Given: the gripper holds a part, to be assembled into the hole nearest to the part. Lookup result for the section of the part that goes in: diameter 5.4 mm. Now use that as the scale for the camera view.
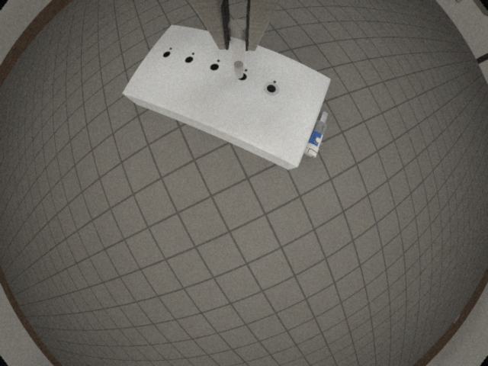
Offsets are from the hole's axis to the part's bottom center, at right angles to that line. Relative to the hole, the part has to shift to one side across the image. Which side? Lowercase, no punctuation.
right

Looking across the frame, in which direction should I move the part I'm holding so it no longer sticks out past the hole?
To the right.

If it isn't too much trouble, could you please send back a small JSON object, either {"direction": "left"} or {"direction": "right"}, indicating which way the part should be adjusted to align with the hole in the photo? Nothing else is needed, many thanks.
{"direction": "right"}

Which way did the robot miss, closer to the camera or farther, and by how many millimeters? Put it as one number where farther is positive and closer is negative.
-1.5 mm

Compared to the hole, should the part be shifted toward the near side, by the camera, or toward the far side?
Toward the far side, 1.5 mm.

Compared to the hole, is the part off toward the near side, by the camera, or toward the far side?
Toward the near side, 1.5 mm.
